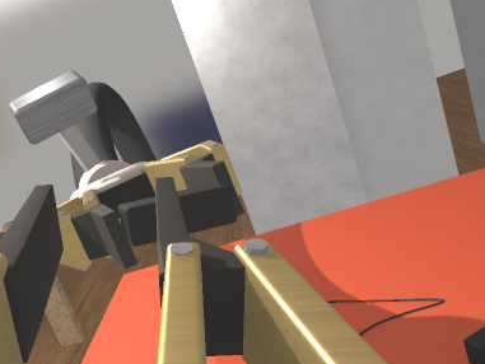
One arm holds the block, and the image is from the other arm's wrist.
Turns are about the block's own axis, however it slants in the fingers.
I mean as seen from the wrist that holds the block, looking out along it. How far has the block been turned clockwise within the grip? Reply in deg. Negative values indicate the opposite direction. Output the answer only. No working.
-11.6
